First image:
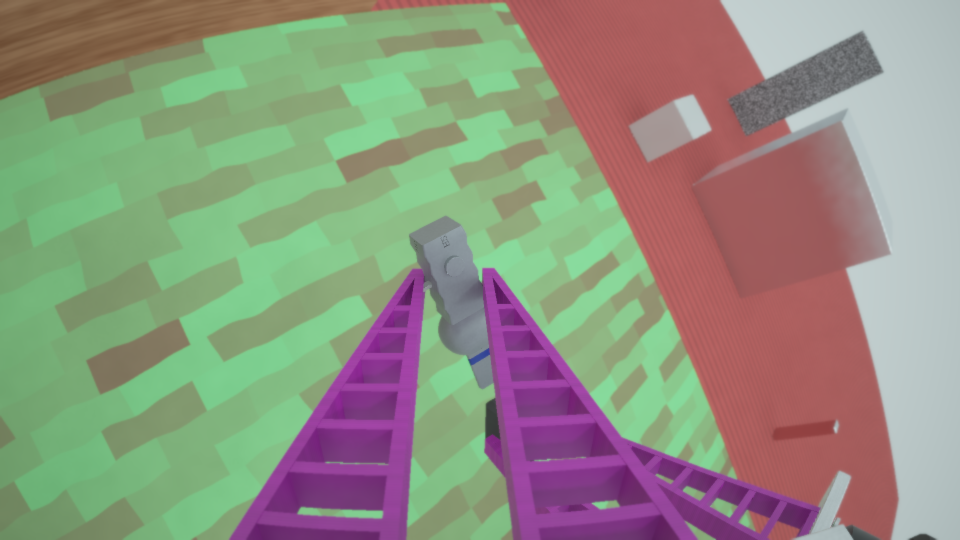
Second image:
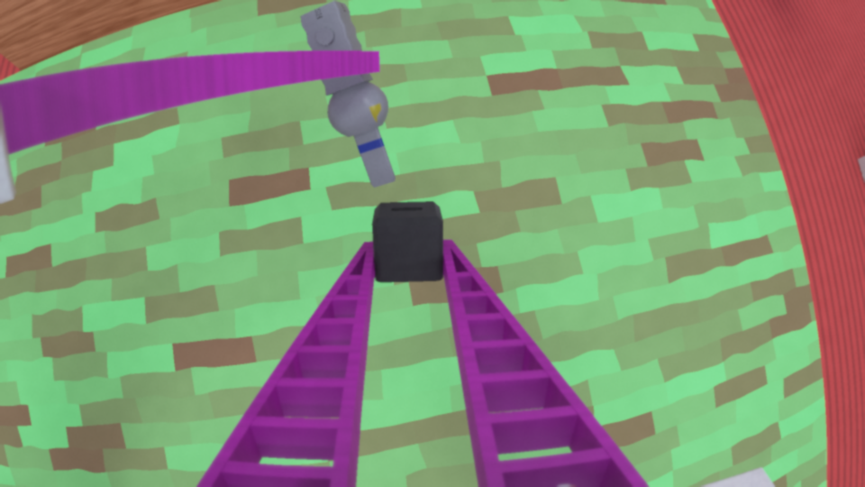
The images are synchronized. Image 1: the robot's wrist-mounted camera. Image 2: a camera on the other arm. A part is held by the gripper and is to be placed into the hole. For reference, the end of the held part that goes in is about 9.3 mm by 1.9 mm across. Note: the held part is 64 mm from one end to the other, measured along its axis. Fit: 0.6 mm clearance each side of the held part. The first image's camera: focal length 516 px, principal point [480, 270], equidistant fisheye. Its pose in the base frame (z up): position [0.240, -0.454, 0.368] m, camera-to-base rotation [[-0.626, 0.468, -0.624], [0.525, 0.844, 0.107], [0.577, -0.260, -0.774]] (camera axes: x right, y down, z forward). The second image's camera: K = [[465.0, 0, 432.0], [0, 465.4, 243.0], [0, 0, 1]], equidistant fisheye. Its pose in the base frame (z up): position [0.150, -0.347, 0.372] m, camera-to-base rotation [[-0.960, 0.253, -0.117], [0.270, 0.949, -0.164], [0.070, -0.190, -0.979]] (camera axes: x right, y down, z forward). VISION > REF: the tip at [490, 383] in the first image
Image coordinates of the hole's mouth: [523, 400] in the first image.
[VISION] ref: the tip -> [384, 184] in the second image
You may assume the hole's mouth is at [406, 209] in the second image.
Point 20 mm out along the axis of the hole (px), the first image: [526, 354]
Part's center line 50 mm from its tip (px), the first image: [449, 270]
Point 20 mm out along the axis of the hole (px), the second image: [405, 149]
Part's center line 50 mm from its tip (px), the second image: [336, 48]
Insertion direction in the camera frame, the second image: [0.00, 0.92, 0.39]
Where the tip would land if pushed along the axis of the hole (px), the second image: [385, 200]
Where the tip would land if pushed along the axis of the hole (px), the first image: [490, 396]
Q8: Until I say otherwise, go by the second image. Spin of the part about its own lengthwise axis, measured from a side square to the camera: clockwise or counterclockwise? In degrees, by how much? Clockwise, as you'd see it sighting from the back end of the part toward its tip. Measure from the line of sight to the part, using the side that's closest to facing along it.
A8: Clockwise, 19 degrees
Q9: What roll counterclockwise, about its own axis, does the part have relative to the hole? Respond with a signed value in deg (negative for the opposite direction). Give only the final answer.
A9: -13
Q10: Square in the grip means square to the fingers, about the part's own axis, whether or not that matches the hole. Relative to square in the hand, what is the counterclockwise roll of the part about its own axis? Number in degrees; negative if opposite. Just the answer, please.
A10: +27
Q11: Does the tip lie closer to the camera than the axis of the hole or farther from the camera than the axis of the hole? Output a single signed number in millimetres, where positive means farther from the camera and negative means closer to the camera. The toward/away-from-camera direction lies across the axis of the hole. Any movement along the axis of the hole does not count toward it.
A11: +10
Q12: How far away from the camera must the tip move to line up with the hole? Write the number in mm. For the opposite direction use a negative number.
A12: -10
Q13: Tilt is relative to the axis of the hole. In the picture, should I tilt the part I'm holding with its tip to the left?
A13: Yes
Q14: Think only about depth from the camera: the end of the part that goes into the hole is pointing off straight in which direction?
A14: Toward the camera
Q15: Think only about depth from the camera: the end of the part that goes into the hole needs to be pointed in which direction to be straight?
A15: Away from the camera
